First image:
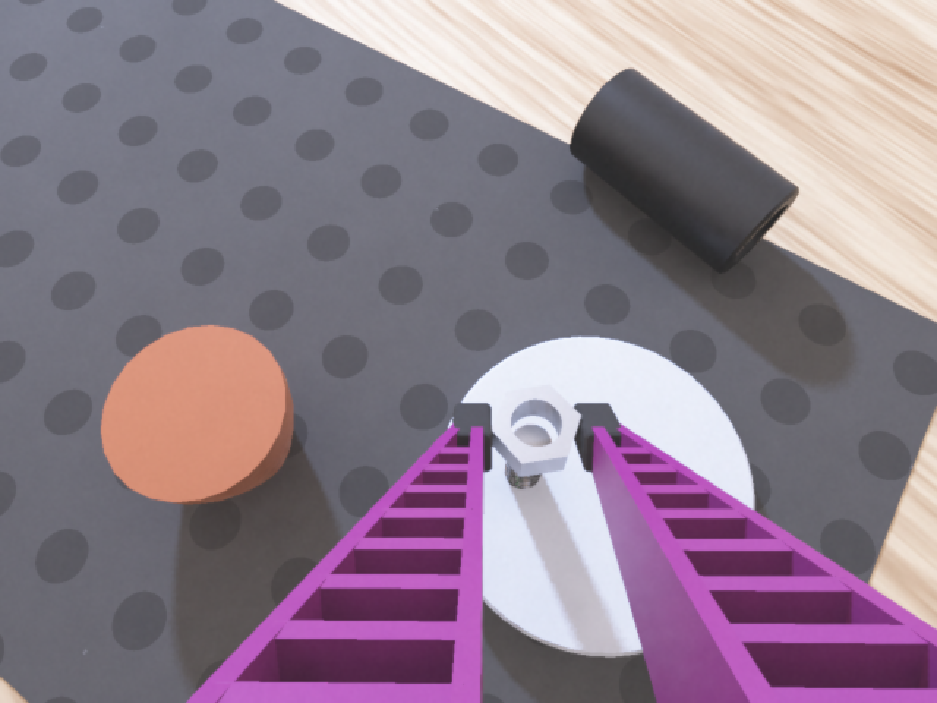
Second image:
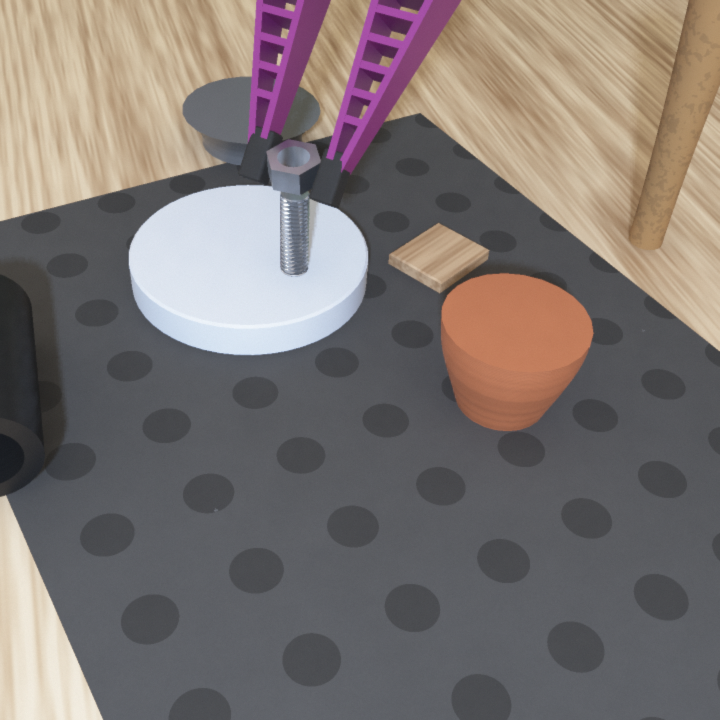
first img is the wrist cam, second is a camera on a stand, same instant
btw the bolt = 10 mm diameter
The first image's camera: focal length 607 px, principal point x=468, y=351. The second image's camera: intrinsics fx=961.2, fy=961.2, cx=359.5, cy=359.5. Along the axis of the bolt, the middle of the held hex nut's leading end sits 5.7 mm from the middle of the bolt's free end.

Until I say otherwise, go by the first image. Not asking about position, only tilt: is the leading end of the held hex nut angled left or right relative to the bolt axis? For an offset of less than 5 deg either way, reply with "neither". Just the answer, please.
neither

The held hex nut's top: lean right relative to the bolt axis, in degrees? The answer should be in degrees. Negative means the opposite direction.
-1

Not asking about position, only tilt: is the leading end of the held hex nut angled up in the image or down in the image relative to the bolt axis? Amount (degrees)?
down, 8 deg

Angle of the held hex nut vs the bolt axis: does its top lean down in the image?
no
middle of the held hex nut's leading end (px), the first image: x=533, y=438
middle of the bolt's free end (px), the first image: x=531, y=444
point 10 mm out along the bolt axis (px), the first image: x=535, y=433
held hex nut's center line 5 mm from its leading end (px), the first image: x=535, y=429
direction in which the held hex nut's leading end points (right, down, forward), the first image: [0.03, 0.50, 0.87]
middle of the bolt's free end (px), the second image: x=294, y=192
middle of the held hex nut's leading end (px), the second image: x=294, y=177
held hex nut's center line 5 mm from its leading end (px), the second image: x=294, y=165
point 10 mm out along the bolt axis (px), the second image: x=295, y=166
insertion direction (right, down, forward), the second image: [-0.05, 0.73, 0.68]
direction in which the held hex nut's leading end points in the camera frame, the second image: [0.00, 0.64, 0.77]
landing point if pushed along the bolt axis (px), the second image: x=294, y=192
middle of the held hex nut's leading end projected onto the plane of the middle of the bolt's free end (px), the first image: x=531, y=444

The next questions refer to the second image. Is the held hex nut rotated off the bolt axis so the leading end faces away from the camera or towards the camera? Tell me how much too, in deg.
away, 7 deg

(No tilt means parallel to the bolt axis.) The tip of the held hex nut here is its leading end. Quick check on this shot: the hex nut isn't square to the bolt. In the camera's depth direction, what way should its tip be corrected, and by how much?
Toward the camera, 7°

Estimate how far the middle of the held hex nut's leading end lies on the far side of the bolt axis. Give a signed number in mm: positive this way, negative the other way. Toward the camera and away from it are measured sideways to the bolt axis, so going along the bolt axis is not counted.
0.1
